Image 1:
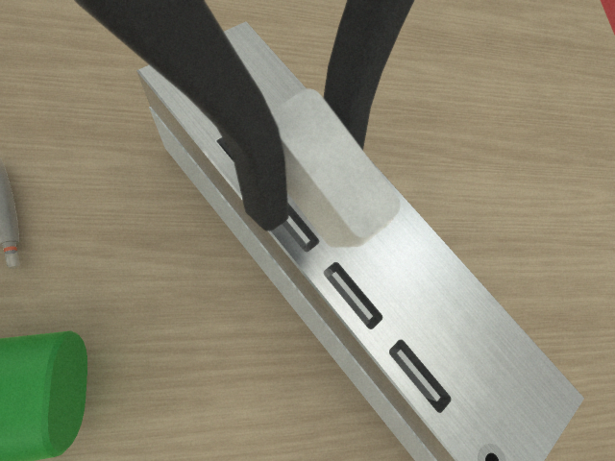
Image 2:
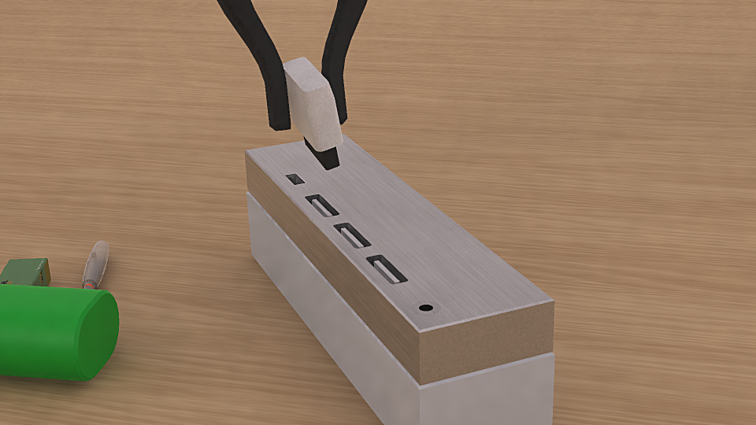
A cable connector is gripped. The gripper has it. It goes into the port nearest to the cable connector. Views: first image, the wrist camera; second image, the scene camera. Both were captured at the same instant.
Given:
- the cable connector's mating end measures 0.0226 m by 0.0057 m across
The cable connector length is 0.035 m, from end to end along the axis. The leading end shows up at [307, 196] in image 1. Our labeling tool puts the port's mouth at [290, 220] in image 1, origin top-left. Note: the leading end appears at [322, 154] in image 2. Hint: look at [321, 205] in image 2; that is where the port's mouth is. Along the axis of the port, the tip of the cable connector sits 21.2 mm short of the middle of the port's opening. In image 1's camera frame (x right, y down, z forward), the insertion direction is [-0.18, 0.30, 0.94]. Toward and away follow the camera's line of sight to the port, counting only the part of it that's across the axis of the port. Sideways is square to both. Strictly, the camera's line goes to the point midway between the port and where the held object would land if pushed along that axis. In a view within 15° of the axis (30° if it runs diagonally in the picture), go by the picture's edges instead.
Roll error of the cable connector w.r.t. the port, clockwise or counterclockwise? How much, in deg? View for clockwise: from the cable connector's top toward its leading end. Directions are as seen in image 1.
0°
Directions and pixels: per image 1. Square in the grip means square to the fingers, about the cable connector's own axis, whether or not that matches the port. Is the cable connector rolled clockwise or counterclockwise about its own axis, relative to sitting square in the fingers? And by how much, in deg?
2° counterclockwise
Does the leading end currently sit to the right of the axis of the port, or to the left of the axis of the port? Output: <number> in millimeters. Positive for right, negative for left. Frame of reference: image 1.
1.8
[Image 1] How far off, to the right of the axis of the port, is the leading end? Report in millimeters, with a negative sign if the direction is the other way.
1.8
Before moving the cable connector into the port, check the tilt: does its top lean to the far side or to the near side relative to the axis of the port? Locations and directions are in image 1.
Near side
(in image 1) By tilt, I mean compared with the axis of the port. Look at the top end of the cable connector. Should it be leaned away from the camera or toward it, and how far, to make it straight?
Away from the camera, 15 degrees
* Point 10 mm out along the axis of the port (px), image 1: [295, 209]
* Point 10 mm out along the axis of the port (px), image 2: [320, 181]
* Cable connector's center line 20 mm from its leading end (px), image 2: [312, 109]
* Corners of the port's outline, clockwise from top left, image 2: [303, 196], [319, 193], [340, 214], [324, 217]
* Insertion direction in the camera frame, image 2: [0.03, 0.92, 0.39]
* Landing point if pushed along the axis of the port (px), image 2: [325, 206]
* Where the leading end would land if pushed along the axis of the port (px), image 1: [295, 222]
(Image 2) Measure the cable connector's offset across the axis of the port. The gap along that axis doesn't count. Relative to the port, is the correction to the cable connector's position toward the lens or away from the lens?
Away from the lens
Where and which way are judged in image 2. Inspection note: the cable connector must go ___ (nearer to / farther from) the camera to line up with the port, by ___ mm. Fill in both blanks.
Farther from, 1.3 mm
